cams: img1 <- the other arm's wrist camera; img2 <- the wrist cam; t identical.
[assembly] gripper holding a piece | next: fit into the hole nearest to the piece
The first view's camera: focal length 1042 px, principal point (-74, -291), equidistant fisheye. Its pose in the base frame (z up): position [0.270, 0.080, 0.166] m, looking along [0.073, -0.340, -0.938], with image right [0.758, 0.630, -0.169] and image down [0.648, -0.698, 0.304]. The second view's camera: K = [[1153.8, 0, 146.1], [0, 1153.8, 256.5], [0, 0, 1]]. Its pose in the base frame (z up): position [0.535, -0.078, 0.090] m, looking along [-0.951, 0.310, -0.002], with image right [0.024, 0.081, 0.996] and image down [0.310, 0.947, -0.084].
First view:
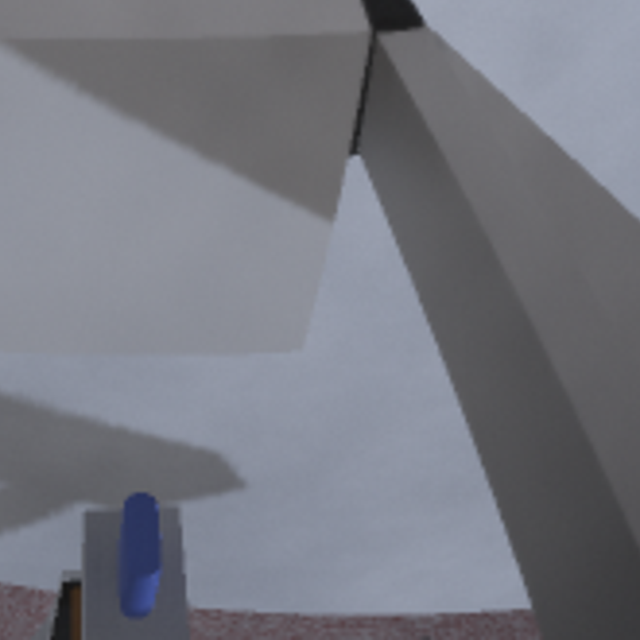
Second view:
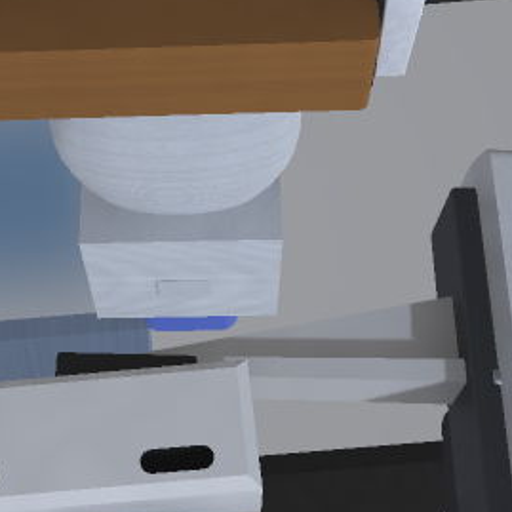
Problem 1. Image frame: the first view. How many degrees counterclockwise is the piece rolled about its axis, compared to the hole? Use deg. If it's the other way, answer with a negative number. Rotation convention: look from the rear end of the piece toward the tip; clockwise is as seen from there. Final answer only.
-5
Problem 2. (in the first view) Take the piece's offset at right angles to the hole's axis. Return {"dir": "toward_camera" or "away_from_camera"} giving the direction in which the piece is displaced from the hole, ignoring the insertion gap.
{"dir": "toward_camera"}
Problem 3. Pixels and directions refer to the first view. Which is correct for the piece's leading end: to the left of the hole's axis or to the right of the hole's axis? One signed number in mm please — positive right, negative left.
-3.2
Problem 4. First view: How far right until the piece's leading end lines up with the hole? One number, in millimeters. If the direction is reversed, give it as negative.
3.2
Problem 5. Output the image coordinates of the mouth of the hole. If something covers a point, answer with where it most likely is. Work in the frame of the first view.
(214, 240)
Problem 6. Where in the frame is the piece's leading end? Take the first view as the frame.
(142, 533)
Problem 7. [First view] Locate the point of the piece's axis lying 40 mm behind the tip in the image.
(125, 629)
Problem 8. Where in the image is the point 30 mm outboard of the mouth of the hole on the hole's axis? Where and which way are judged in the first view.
(190, 401)
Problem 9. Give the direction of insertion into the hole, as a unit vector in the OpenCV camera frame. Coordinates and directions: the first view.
[-0.08, -0.94, -0.32]
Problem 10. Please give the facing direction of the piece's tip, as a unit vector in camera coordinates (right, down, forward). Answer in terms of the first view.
[-0.08, -0.94, -0.32]
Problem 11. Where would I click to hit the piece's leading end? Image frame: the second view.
(190, 317)
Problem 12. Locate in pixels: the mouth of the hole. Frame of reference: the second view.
(177, 459)
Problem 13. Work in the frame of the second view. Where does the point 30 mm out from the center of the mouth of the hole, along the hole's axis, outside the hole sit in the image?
(169, 406)
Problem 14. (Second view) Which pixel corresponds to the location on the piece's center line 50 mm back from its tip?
(175, 137)
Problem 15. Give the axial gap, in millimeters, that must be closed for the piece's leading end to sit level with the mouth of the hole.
57.9 mm
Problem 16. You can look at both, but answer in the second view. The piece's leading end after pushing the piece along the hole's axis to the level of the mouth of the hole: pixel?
(200, 438)
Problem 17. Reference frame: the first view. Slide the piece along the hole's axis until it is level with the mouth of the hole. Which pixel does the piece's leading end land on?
(177, 278)
